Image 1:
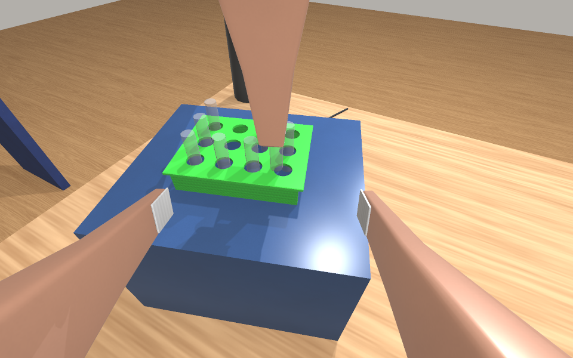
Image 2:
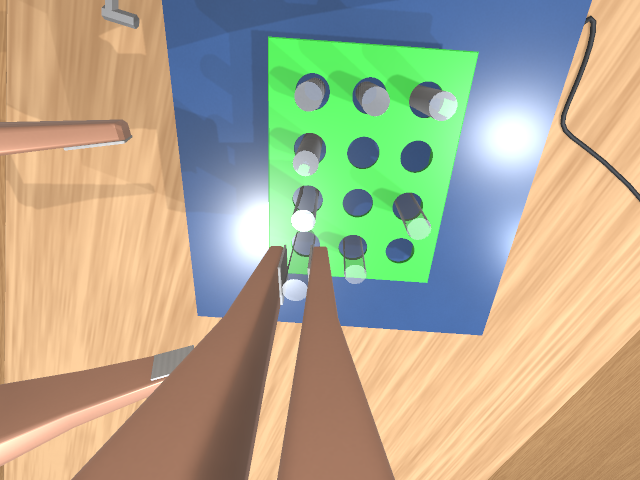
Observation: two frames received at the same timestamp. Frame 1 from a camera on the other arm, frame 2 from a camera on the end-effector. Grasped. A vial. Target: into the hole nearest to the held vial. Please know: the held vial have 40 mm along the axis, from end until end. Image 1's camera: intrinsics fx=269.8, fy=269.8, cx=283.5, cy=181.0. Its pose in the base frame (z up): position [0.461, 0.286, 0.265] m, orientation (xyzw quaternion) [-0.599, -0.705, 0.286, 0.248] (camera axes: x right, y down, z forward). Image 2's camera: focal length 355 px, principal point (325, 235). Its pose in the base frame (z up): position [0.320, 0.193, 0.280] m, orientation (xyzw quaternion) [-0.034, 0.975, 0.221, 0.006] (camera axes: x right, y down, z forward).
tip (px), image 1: (276, 167)
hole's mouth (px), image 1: (283, 169)
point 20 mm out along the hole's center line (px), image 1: (283, 146)
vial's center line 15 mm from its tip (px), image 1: (276, 150)
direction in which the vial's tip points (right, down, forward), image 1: [-0.01, 0.69, 0.72]
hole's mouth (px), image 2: (305, 244)
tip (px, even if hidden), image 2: (305, 236)
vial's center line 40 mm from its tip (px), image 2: (295, 289)
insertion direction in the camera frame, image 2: [0.03, -0.43, 0.90]
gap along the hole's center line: 1.3 mm
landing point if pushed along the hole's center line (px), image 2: (305, 235)
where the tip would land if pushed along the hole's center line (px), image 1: (276, 169)

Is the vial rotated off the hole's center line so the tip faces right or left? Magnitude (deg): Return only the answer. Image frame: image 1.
0°

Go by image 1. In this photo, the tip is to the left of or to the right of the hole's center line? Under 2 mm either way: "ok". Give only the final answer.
left

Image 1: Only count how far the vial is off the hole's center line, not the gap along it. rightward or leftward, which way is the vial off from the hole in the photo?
leftward
